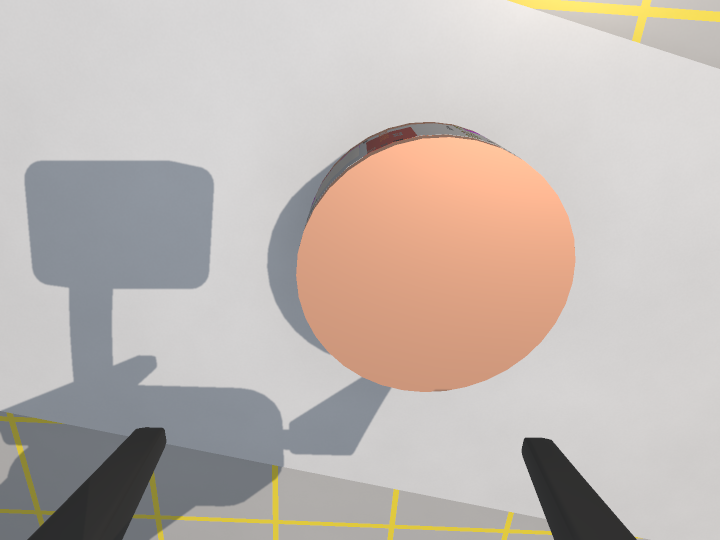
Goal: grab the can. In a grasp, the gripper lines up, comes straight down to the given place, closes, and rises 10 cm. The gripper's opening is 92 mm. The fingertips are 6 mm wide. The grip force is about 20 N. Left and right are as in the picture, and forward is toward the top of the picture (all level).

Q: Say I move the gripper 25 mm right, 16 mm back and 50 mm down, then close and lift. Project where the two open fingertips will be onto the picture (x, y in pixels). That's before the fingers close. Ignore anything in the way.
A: (292, 371) and (543, 378)

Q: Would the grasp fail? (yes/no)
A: yes
